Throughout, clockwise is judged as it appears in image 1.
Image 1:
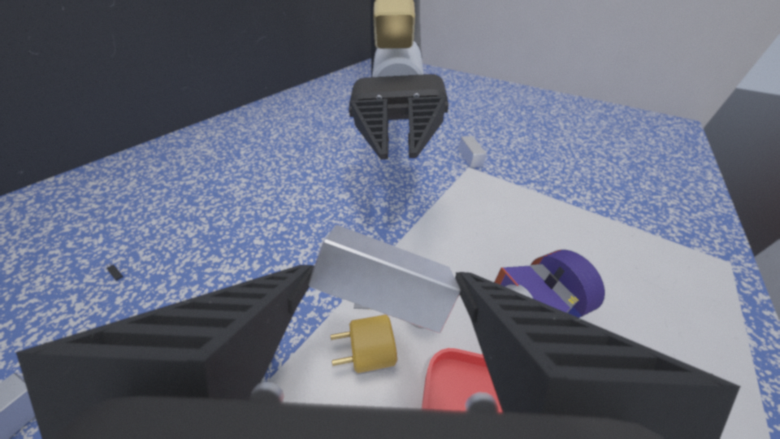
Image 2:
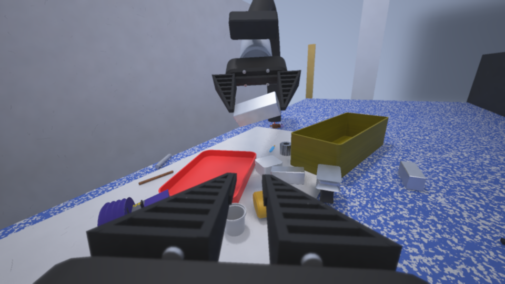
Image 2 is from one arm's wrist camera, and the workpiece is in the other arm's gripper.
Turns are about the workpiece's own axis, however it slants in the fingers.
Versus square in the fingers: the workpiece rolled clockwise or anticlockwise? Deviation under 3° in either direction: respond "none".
clockwise
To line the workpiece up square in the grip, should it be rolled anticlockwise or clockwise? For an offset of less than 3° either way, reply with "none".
anticlockwise
